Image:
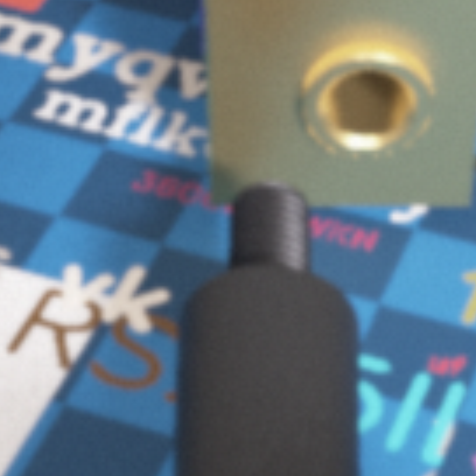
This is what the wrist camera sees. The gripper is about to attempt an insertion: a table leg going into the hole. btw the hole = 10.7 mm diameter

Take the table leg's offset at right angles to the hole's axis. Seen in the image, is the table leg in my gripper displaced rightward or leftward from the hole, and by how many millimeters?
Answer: Leftward, 12.4 mm
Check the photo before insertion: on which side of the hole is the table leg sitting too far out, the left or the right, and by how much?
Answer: The left, 12.4 mm
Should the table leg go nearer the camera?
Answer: Yes
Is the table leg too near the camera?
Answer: No
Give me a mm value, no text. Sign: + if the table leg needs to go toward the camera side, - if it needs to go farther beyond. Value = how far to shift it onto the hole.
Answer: 1.6
